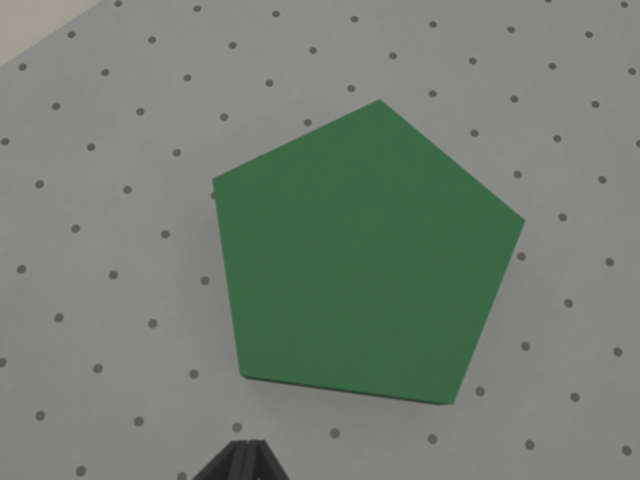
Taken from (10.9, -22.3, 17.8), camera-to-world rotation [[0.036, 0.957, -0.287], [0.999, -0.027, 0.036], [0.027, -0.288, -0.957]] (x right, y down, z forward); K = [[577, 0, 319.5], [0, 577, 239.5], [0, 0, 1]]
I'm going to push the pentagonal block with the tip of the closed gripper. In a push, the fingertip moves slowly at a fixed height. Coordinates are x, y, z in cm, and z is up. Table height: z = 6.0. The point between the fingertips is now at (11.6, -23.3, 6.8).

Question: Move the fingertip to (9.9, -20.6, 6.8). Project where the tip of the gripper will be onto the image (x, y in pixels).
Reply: (388, 352)

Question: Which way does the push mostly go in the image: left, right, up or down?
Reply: right

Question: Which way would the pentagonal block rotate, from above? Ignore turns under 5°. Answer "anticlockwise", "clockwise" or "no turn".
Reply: anticlockwise
